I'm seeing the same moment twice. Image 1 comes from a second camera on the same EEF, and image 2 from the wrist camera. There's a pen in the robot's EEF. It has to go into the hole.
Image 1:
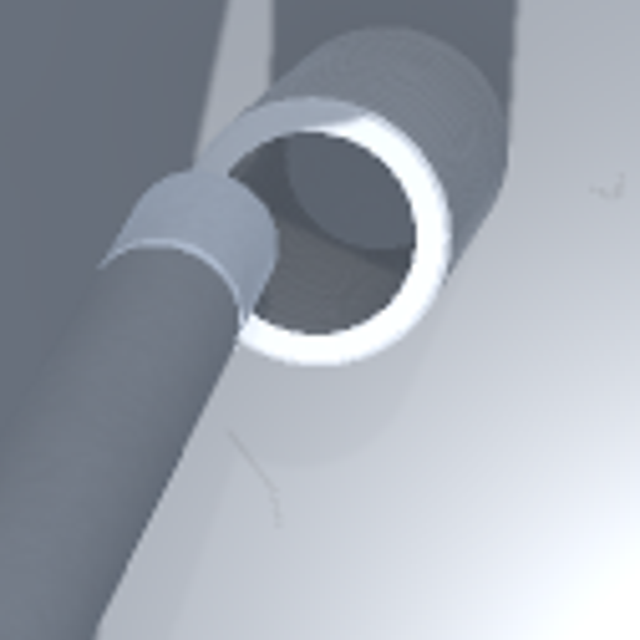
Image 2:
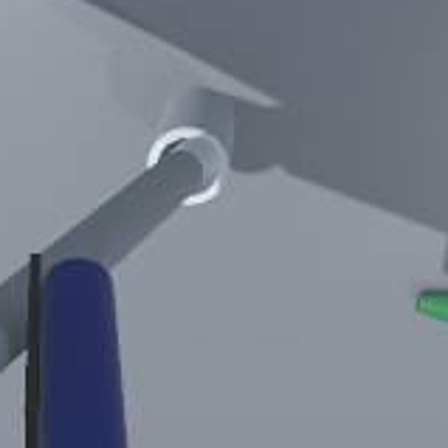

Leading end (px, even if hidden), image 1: (207, 232)
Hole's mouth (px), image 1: (313, 233)
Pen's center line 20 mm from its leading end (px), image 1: (130, 375)
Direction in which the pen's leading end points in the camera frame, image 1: [0.06, -0.40, 0.92]
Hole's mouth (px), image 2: (188, 167)
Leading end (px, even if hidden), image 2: (198, 157)
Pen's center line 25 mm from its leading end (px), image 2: (162, 188)
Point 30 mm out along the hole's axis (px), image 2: (175, 220)
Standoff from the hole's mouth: 7.2 mm
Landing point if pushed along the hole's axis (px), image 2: (200, 146)
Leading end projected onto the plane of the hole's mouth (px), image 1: (230, 210)
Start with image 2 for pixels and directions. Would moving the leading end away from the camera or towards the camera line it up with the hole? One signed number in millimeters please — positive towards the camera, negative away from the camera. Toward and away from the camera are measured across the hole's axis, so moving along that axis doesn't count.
-5.2
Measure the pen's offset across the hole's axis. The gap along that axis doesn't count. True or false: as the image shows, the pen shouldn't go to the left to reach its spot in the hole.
False
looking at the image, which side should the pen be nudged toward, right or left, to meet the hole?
left
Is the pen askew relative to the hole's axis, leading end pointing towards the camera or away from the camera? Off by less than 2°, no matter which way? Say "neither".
Away
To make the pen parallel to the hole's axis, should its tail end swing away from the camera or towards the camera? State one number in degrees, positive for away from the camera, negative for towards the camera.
2.5
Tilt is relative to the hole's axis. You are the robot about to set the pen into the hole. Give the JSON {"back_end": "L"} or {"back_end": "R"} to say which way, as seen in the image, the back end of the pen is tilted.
{"back_end": "L"}
